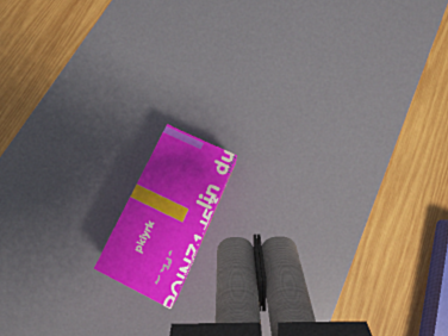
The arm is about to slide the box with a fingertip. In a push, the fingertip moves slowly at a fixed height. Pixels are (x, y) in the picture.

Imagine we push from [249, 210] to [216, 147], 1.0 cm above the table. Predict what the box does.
It slides, and turns counterclockwise by about 30° (seen from above).
